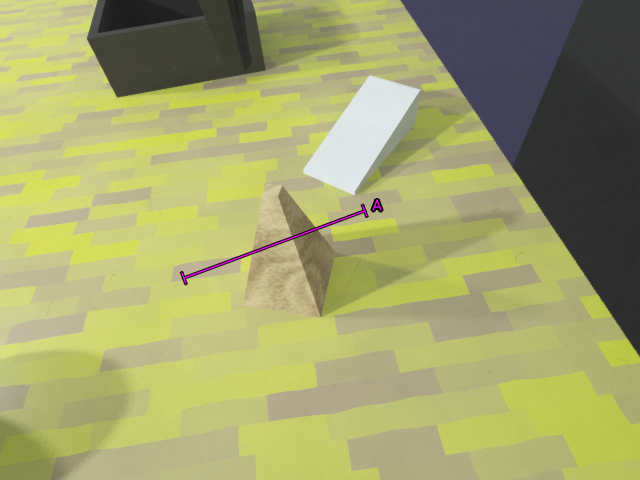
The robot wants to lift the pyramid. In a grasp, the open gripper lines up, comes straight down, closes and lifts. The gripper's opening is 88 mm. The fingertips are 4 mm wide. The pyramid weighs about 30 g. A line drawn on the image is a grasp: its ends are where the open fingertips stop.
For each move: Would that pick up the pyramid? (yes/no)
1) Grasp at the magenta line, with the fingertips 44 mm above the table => no
